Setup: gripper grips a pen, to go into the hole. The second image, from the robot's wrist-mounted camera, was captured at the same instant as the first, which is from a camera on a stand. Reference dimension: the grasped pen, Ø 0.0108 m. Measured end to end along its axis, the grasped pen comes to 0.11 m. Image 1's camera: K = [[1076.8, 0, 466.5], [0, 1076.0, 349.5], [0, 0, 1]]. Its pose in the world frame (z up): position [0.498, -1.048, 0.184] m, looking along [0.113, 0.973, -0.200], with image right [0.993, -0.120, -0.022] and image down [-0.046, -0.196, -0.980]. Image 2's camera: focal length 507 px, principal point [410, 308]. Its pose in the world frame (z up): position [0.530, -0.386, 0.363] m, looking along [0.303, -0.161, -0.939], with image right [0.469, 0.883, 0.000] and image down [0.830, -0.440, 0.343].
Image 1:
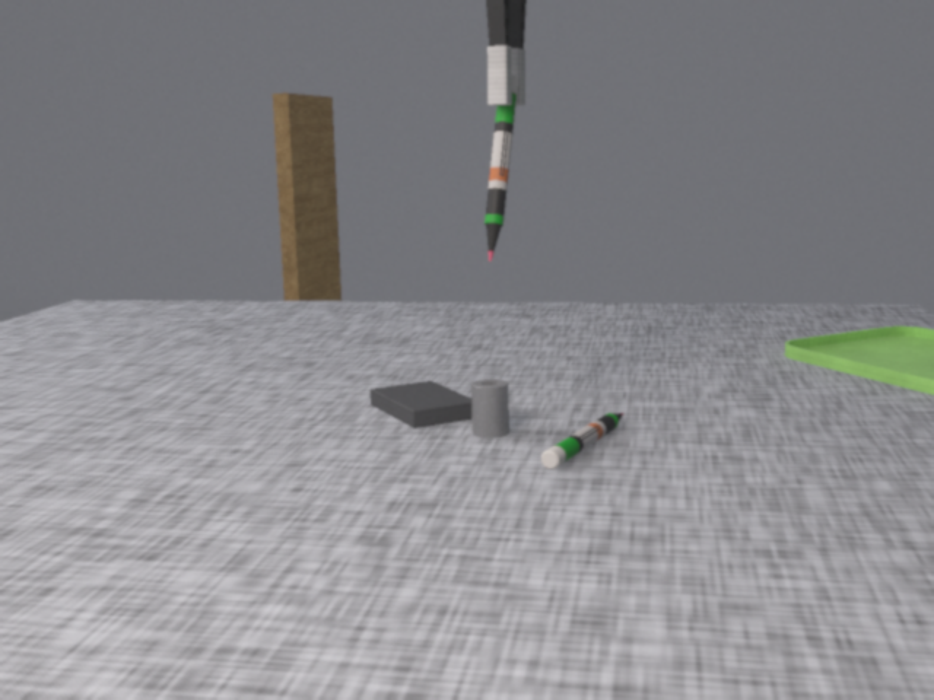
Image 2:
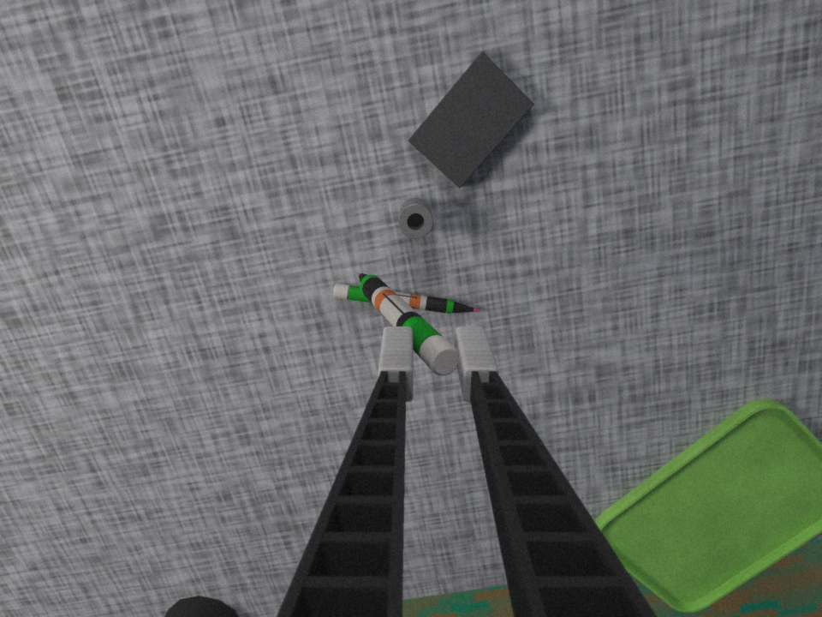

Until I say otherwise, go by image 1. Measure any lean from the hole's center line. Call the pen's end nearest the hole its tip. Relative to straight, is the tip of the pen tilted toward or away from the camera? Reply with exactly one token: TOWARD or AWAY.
TOWARD

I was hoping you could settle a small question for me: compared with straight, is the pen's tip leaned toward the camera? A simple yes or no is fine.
Yes

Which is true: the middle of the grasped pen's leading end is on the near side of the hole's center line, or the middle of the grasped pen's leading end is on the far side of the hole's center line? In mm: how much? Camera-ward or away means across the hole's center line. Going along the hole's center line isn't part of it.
near side, 32 mm

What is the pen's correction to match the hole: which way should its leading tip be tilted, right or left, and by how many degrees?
Right, 7 degrees

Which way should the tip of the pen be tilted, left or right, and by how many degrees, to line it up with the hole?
Right, 7 degrees
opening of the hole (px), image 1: [489, 383]
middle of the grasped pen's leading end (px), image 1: [490, 261]
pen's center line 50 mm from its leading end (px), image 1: [499, 176]
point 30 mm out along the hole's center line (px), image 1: [489, 335]
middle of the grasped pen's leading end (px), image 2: [359, 273]
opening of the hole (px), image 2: [415, 221]
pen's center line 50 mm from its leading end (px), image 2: [389, 304]
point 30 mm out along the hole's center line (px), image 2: [416, 231]
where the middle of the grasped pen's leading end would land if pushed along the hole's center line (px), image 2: [370, 240]
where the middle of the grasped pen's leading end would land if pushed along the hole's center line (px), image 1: [492, 395]

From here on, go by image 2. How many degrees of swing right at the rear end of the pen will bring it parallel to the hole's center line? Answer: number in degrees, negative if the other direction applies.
-20

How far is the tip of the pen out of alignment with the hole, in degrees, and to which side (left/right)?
20 degrees, left
